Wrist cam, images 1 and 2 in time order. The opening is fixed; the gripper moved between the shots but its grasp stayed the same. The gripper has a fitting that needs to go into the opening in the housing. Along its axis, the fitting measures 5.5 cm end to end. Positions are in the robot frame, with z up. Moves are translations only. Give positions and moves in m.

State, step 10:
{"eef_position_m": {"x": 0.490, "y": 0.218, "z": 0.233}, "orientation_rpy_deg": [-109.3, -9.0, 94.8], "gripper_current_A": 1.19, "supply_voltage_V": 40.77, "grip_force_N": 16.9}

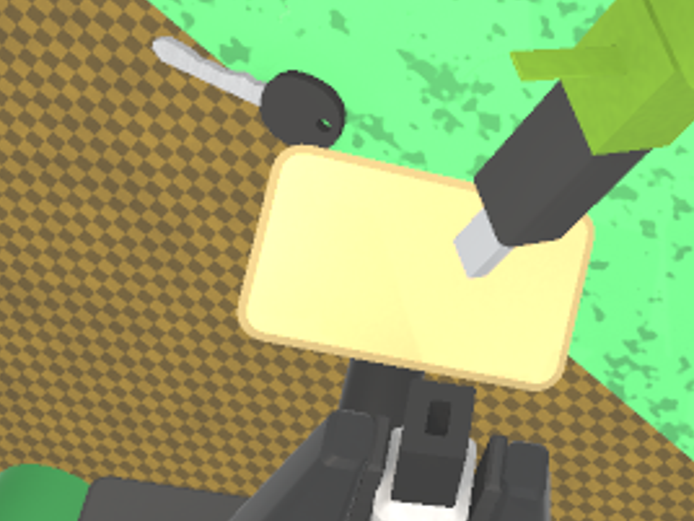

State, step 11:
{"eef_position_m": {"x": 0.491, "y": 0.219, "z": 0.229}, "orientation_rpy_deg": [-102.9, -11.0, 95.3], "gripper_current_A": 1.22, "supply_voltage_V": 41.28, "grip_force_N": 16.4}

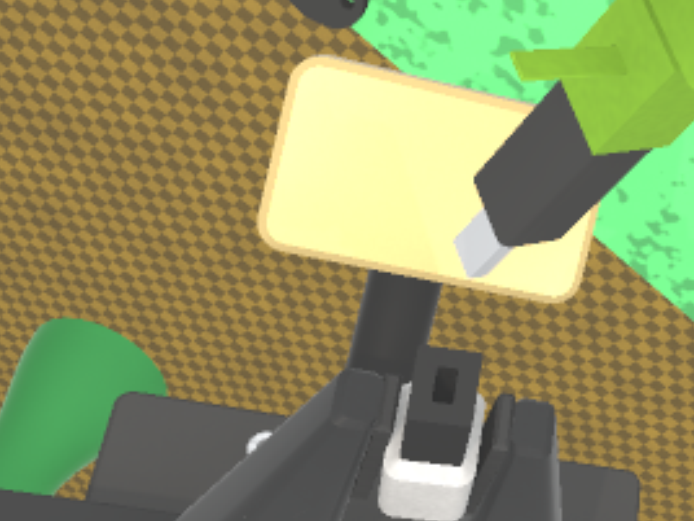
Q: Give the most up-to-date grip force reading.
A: 16.4 N
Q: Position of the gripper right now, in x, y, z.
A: {"x": 0.491, "y": 0.219, "z": 0.229}
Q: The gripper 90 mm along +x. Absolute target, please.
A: {"x": 0.581, "y": 0.219, "z": 0.229}
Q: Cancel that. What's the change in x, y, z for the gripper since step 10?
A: {"x": 0.001, "y": 0.001, "z": -0.004}
